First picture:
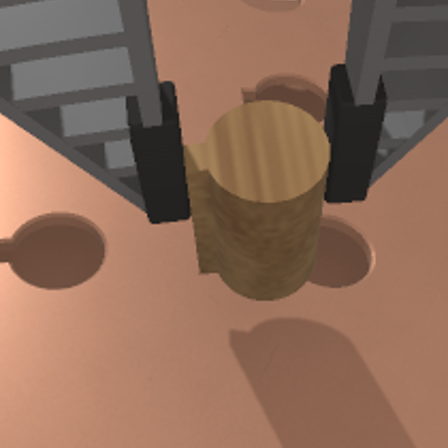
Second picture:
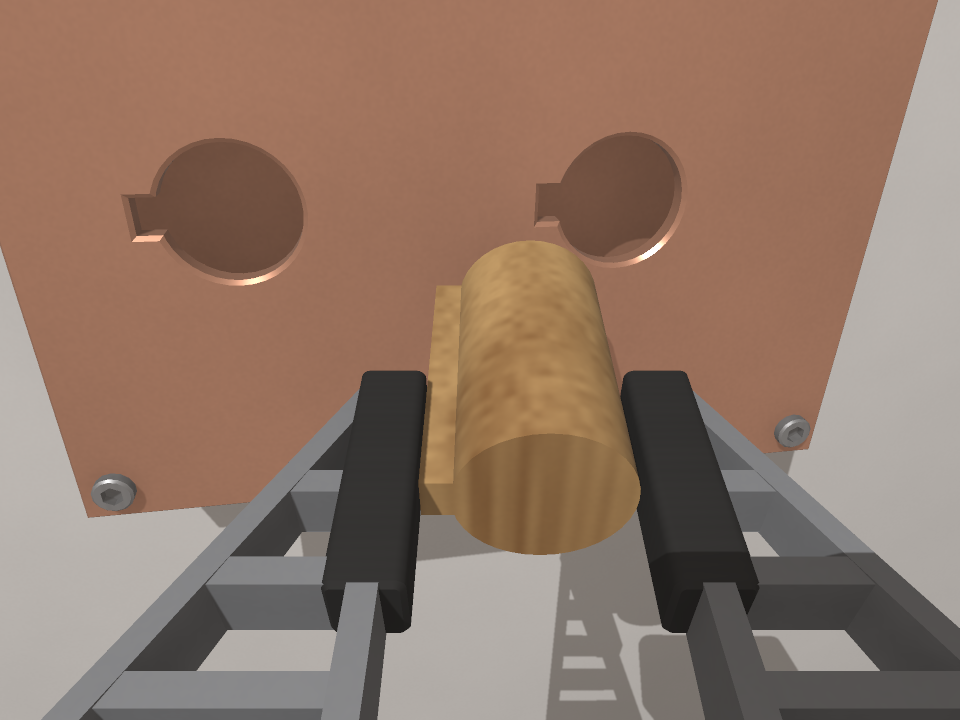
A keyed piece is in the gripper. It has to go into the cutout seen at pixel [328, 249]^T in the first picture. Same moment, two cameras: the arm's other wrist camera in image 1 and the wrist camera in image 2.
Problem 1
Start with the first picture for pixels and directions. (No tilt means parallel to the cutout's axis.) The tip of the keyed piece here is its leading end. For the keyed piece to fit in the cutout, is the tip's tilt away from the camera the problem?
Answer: Yes

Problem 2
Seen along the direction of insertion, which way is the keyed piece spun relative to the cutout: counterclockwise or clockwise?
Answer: It's spun counterclockwise.

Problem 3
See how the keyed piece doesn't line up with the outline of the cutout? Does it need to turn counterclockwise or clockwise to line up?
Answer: clockwise

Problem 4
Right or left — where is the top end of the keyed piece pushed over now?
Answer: It is pushed over to the left.

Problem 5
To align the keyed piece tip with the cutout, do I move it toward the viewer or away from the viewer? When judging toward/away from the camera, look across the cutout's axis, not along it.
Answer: away

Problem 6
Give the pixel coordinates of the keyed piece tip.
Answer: (264, 255)

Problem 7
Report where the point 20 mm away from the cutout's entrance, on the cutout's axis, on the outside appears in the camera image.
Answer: (350, 182)

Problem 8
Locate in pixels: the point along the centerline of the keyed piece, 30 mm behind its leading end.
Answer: (266, 165)

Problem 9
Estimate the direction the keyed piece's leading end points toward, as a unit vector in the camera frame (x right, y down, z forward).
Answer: [0.00, 0.34, 0.94]

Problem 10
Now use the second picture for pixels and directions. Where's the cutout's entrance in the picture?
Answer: (622, 202)

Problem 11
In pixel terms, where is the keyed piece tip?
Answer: (527, 300)

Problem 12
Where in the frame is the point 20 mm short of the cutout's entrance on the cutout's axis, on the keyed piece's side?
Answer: (678, 247)

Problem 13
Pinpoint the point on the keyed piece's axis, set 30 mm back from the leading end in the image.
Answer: (542, 466)

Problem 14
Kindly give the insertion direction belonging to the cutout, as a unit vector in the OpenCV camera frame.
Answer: [-0.17, -0.46, 0.87]

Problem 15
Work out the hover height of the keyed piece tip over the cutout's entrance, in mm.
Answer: 10.3 mm

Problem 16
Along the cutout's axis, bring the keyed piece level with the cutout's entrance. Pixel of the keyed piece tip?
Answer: (511, 273)

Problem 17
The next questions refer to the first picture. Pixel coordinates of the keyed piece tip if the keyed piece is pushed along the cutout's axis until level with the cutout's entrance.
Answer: (257, 288)

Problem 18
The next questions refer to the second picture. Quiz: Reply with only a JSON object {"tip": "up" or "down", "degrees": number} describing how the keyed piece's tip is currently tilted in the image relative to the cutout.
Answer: {"tip": "up", "degrees": 12}

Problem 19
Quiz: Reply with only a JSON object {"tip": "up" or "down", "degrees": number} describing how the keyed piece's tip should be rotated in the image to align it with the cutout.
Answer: {"tip": "down", "degrees": 12}

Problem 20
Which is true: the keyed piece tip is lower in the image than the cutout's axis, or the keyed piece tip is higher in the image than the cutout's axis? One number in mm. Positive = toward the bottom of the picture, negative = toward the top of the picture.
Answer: 10.0
